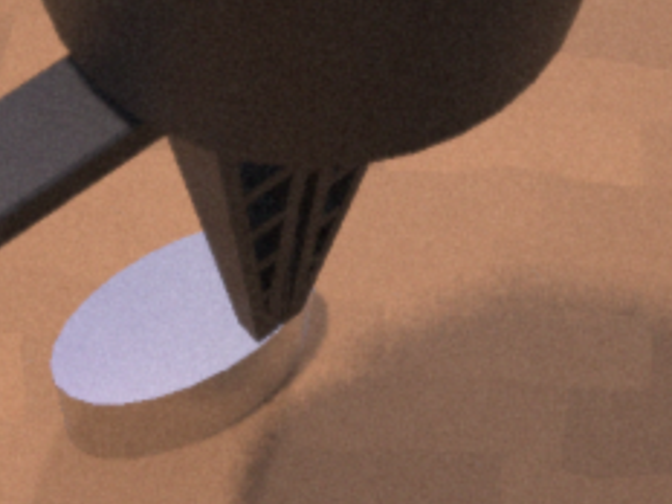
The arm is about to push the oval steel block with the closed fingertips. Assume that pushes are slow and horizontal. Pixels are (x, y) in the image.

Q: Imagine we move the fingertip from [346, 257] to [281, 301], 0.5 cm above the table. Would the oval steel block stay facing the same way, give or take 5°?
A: Yes

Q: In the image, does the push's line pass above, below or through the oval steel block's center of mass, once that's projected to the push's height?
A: Through it

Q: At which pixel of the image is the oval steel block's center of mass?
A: [187, 343]

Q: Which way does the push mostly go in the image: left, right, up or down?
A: left
